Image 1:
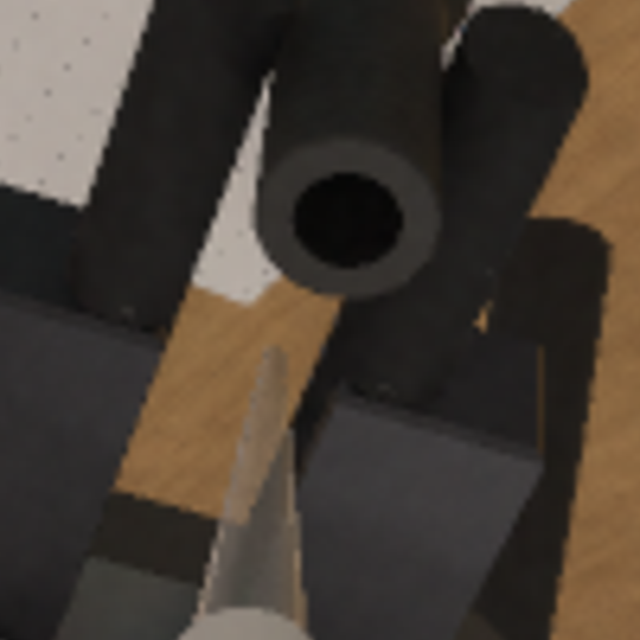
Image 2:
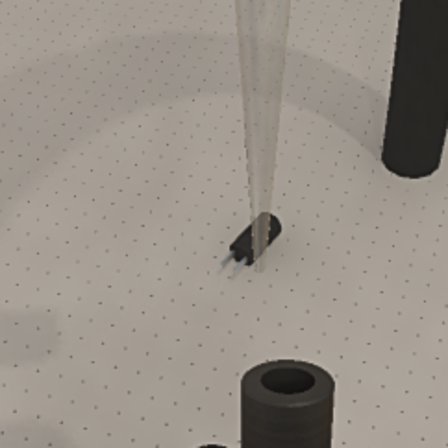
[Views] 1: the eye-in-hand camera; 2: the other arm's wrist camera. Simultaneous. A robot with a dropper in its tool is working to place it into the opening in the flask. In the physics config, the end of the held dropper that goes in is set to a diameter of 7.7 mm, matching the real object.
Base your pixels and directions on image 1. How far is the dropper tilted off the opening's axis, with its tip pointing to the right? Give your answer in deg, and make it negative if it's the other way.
-1
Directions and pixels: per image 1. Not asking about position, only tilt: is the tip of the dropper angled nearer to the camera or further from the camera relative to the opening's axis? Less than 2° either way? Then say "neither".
Further
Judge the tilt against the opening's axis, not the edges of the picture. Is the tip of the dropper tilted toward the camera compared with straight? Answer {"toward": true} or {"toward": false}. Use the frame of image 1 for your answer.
{"toward": false}
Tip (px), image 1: (273, 353)
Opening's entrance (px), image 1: (347, 221)
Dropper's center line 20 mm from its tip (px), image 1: (261, 494)
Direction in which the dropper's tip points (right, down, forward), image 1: [0.03, -0.51, 0.86]
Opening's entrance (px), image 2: (287, 380)
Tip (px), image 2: (259, 271)
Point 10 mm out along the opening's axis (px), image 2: (289, 327)
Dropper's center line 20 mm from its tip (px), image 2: (261, 139)
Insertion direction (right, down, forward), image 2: [-0.04, 0.90, 0.44]
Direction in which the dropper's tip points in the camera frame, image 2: [-0.04, 0.92, 0.38]
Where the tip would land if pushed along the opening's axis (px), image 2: (259, 384)
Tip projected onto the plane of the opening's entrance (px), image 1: (287, 222)
